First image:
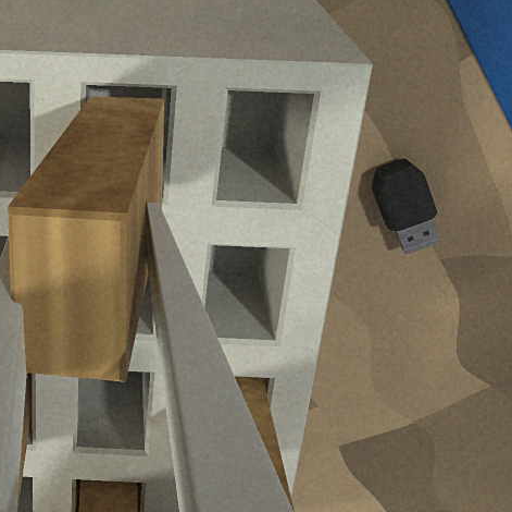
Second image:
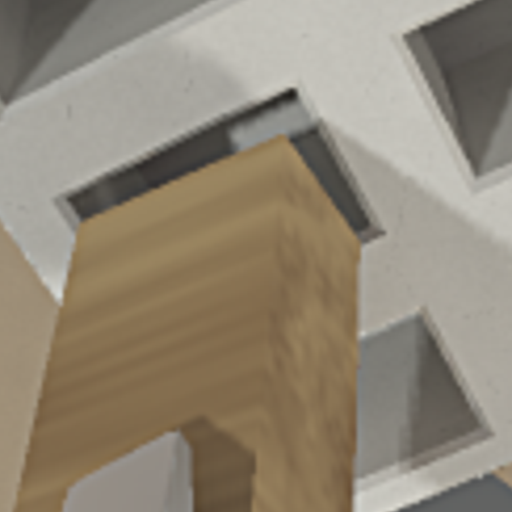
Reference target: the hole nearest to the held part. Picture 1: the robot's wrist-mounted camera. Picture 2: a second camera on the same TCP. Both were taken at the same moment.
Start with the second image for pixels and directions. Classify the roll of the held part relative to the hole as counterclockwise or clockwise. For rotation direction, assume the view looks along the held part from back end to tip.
Counterclockwise
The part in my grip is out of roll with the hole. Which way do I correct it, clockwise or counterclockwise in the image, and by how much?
Clockwise, by 3°.
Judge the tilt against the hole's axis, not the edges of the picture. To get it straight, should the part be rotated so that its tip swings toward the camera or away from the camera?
Away from the camera
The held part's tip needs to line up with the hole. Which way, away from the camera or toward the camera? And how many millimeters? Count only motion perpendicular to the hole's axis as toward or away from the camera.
Away, 0.3 mm
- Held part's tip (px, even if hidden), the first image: (127, 151)
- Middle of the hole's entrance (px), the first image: (125, 145)
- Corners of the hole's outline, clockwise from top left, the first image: (85, 86), (171, 89), (163, 200), (83, 196)
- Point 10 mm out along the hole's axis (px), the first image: (125, 164)
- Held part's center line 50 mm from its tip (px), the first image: (93, 232)
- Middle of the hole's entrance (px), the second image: (219, 216)
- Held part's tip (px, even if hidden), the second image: (219, 227)
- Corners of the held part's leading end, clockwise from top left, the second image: (90, 220), (280, 136), (349, 234), (164, 309)
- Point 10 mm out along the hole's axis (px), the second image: (219, 259)
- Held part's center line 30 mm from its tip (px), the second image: (195, 419)
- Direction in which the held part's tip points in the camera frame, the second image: [0.09, -0.69, 0.72]
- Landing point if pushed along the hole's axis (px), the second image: (219, 214)
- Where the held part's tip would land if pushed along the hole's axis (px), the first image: (127, 145)
